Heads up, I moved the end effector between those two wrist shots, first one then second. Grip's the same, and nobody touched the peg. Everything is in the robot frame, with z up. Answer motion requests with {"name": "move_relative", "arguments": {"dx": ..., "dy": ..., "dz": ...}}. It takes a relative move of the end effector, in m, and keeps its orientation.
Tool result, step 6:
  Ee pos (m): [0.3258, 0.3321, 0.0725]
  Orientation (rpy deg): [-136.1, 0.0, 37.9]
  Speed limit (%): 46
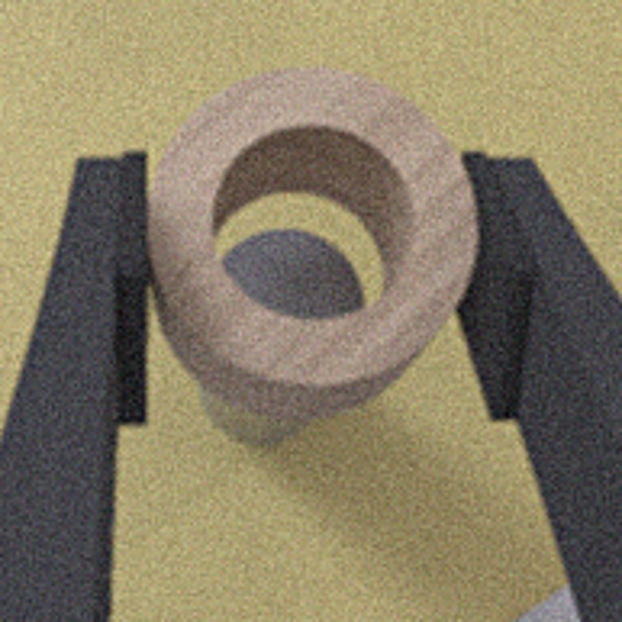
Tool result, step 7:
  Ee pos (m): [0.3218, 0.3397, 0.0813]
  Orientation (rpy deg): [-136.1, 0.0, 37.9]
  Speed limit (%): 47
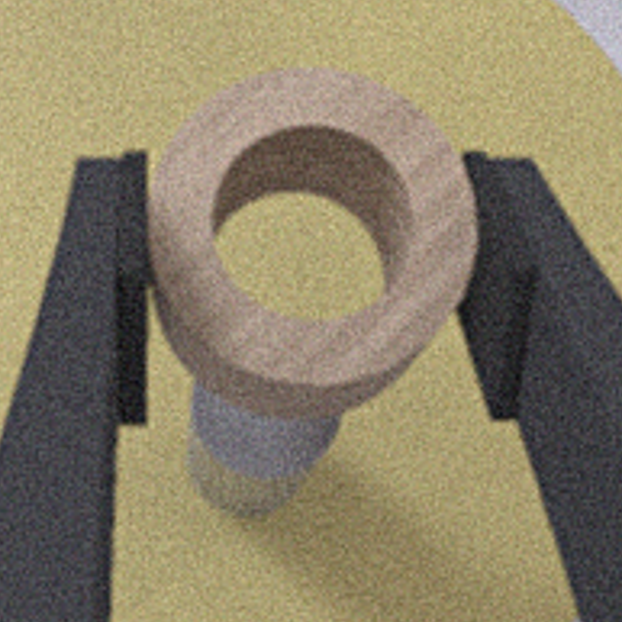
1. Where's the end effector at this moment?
[0.3218, 0.3397, 0.0813]
